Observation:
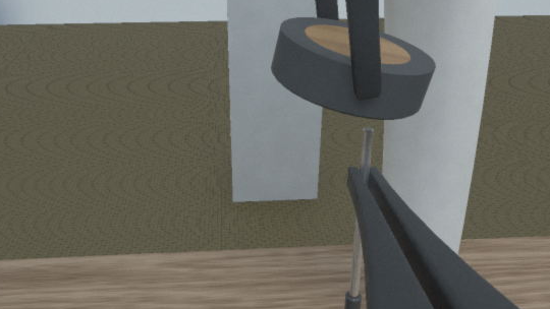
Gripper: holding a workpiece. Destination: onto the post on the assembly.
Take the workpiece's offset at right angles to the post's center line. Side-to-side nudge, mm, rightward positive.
8.2 mm

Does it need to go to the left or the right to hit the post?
right
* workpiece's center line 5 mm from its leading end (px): (349, 70)
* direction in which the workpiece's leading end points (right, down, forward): [-0.21, 0.88, 0.43]
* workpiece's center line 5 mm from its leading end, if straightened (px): (345, 70)
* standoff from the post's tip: 12.7 mm

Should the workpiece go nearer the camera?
Yes

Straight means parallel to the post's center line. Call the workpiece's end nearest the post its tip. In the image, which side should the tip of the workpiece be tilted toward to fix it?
Right

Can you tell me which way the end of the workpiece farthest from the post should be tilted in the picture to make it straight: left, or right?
Left
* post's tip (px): (368, 128)
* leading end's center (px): (344, 85)
